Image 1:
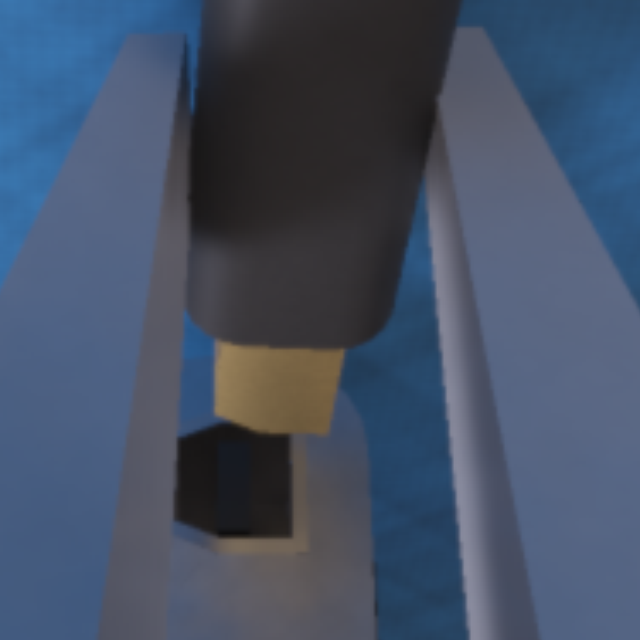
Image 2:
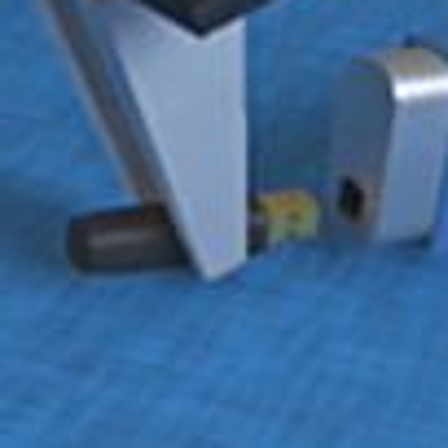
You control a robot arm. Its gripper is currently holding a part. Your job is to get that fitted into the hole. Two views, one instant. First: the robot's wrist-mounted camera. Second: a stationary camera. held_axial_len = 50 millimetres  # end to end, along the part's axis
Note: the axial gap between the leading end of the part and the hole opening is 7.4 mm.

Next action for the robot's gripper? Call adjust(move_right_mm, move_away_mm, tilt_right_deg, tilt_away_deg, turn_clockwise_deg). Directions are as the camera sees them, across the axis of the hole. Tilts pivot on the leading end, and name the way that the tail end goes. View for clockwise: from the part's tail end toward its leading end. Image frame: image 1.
adjust(-2.4, -3.1, -4, -1, 0)

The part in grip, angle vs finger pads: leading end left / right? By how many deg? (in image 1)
6.2 degrees left
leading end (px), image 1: (270, 379)
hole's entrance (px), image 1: (233, 478)
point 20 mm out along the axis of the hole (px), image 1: (232, 315)
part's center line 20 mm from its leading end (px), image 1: (298, 194)
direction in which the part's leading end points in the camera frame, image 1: [-0.09, 0.72, 0.68]
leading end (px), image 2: (309, 214)
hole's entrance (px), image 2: (351, 200)
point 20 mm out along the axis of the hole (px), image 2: (262, 214)
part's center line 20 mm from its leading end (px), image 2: (217, 227)
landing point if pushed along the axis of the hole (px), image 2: (341, 209)
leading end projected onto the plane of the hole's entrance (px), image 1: (269, 436)
